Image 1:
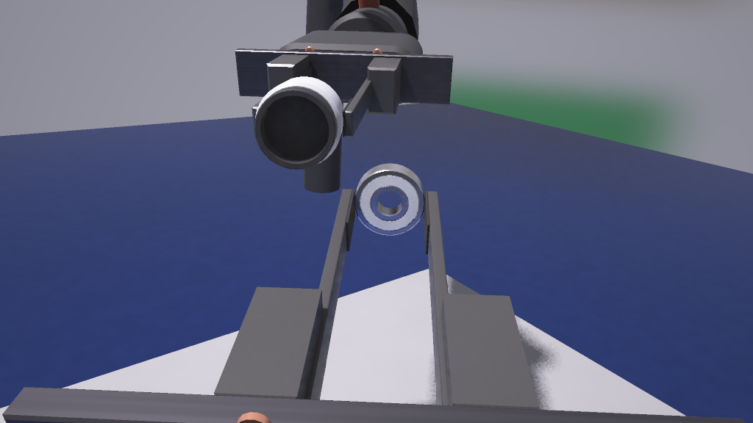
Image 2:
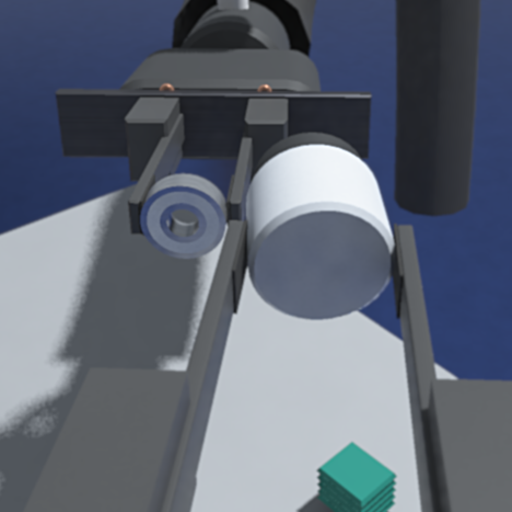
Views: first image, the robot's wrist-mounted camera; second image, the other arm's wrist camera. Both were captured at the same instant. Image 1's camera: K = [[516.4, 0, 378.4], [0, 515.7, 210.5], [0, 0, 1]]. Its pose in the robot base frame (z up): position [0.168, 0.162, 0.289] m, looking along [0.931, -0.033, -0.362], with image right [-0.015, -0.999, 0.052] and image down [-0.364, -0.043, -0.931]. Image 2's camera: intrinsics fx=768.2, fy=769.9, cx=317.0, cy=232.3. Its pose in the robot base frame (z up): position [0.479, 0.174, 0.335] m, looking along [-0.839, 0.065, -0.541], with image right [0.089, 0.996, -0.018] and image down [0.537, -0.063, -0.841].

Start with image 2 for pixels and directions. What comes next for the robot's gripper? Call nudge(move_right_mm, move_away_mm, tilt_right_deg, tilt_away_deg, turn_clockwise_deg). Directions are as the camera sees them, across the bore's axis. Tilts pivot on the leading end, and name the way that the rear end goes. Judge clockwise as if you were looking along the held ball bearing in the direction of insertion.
nudge(29.7, -18.2, -4, -3, 0)
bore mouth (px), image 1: [294, 130]
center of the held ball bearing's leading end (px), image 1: [390, 196]
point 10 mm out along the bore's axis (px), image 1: [290, 136]
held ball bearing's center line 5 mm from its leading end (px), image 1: [389, 201]
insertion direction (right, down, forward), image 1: [-0.02, -0.32, 0.95]
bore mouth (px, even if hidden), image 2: [309, 182]
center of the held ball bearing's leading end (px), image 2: [183, 223]
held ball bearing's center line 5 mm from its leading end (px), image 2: [185, 213]
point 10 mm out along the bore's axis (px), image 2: [306, 160]
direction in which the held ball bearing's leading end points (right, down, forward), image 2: [0.02, 0.53, -0.85]
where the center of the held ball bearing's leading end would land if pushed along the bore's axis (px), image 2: [180, 251]
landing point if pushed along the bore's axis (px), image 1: [388, 185]

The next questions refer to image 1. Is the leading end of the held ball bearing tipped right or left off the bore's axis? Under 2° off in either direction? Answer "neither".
right

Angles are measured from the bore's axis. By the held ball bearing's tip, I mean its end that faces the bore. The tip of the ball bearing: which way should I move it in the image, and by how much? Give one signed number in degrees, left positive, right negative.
4°
